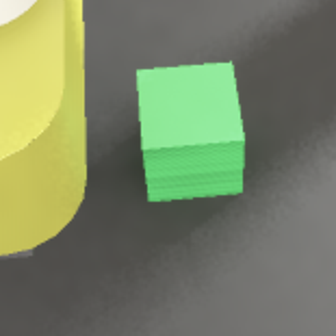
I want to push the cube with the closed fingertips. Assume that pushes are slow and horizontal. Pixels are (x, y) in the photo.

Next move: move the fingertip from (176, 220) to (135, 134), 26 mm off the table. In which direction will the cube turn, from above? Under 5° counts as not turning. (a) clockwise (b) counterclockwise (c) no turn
a
